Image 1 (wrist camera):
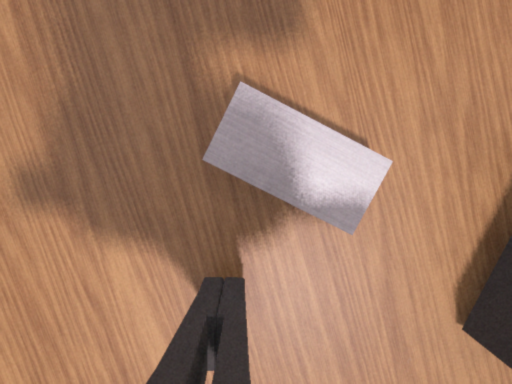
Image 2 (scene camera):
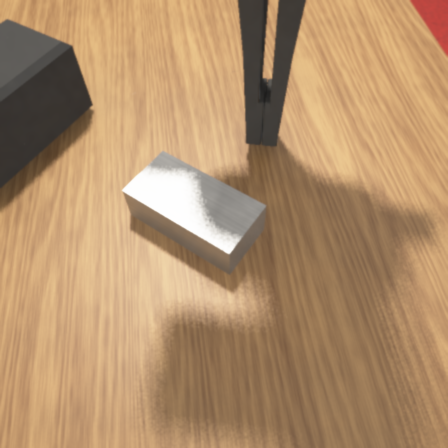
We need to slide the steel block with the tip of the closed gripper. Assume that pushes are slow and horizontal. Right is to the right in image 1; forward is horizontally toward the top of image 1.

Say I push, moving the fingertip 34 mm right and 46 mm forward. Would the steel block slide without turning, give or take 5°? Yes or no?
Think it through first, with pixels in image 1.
The push goes from (224, 299) to (312, 180).
In image 1, it goes mostly up.
The center of mass is at (294, 160).
The push's line passes right of the center of mass.
Pushing up, right of the center of mass, turns it counterclockwise.
Answer: No
